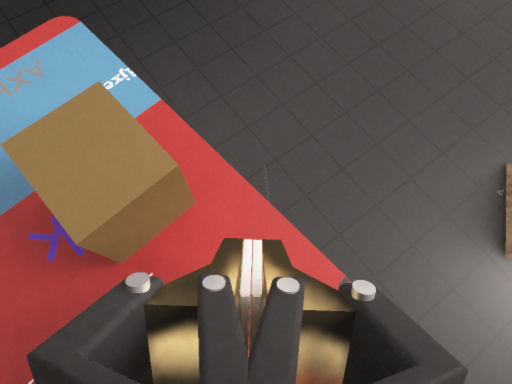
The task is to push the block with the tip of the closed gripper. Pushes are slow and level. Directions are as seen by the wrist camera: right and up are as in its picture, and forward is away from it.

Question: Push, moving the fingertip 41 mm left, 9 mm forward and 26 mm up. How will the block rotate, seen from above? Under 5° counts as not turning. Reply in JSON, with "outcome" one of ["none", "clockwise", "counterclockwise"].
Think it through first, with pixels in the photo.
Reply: The push goes from (251, 273) to (117, 179).
In the photo, it goes mostly left.
The center of mass is at (111, 177). Projected to the push's height, it's at (97, 163).
The push's line passes through the center of mass.
Pushing left, through the center of mass, slides it with almost no turn.
Answer: {"outcome": "none"}

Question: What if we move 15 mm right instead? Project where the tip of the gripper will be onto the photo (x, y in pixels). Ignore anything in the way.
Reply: (305, 273)

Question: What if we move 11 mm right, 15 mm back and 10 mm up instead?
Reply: (299, 244)
